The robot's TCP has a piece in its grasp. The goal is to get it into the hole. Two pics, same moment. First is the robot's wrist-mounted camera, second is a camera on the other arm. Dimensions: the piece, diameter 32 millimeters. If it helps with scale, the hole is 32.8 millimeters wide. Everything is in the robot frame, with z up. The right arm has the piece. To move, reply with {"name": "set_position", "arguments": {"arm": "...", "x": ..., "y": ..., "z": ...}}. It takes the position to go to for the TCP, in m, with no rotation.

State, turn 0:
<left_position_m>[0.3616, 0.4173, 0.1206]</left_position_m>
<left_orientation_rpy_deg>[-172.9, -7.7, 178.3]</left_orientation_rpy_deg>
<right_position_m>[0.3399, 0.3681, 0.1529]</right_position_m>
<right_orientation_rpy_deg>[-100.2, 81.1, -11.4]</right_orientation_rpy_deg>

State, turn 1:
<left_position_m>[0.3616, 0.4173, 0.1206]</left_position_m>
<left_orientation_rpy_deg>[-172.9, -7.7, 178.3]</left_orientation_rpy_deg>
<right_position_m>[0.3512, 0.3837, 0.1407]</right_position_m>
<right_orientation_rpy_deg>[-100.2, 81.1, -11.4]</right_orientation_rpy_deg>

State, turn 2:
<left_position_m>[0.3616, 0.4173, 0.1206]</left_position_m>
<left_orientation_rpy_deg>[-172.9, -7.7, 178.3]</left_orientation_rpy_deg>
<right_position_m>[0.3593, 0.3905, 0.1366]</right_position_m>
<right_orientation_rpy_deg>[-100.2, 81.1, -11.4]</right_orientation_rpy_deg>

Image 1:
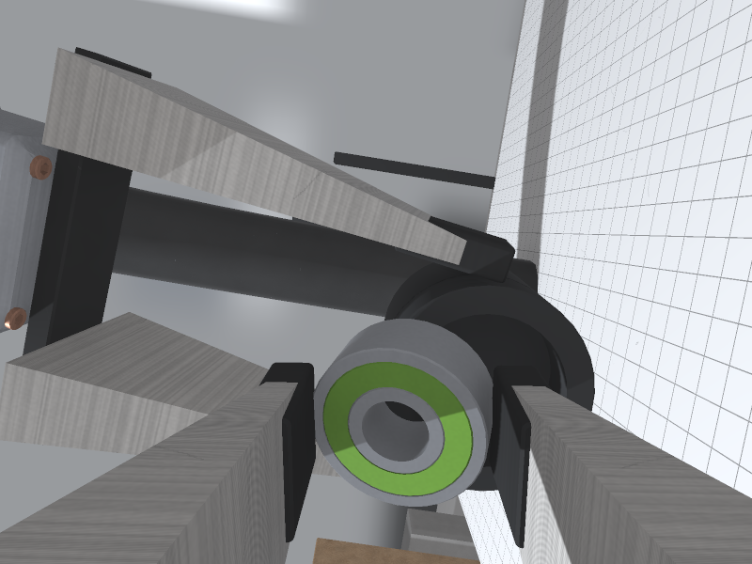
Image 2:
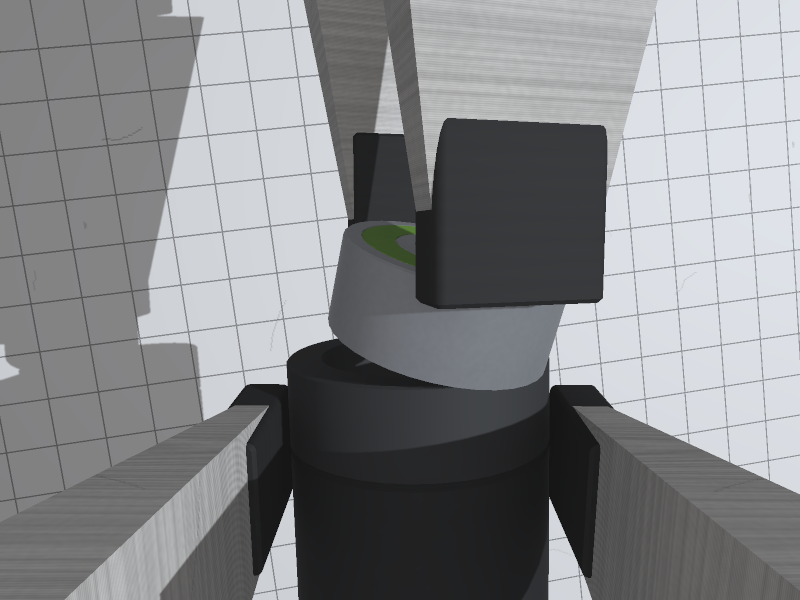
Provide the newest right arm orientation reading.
[-100.2, 81.1, -11.4]
